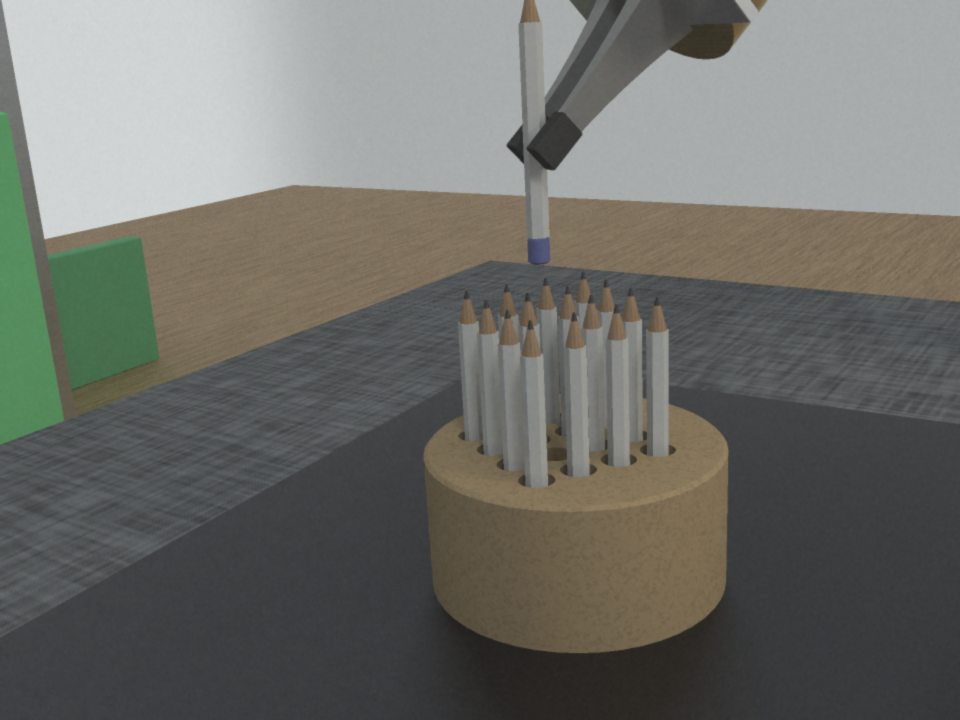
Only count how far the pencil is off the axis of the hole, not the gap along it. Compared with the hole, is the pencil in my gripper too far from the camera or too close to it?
It's too far from the camera.
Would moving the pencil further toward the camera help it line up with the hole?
Yes
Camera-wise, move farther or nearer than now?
Nearer
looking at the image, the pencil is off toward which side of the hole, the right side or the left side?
the left side
